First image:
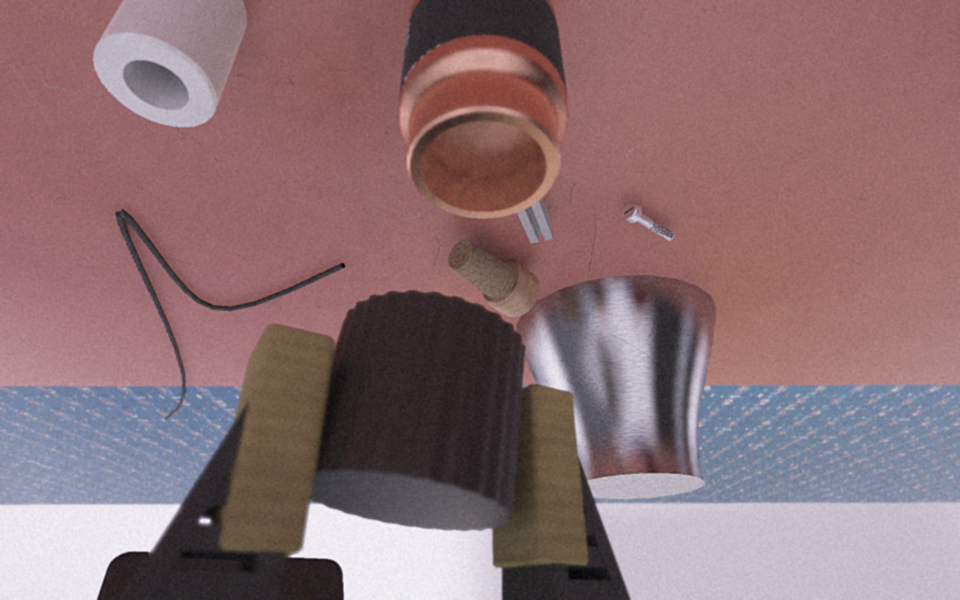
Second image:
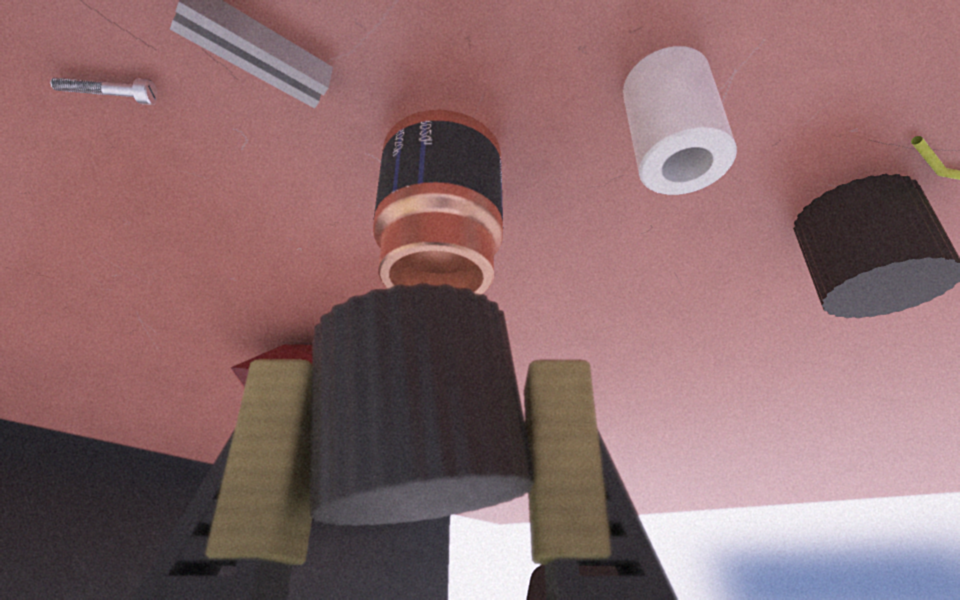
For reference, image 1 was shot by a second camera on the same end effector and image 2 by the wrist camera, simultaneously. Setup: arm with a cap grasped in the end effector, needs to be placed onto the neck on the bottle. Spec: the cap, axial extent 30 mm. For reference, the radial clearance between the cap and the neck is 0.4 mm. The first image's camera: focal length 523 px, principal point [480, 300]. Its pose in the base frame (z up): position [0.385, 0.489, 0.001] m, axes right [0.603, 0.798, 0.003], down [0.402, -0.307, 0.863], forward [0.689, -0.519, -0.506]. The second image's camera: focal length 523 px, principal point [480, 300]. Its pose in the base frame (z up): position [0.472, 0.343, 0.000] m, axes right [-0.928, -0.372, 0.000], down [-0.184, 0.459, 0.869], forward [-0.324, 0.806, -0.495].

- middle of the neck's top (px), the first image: [483, 171]
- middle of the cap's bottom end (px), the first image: [434, 343]
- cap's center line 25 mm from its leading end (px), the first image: [408, 476]
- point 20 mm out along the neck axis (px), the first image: [484, 261]
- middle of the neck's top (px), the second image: [436, 277]
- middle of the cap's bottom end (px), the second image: [412, 334]
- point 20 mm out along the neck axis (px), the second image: [432, 353]
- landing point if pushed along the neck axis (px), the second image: [420, 222]
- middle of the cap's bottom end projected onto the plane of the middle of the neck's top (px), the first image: [439, 236]

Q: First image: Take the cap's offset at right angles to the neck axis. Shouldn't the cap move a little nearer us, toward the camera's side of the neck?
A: Yes

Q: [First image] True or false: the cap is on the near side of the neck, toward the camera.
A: False

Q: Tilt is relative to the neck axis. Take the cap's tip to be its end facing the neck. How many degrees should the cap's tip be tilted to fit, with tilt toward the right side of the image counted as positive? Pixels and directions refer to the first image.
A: -7°

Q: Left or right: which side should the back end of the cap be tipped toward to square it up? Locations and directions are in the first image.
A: Right

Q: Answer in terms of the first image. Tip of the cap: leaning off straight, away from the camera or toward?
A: Away

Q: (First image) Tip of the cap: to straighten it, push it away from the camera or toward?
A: Toward

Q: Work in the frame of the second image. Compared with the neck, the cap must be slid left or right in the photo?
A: Right

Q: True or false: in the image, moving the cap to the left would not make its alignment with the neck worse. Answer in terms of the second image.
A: False
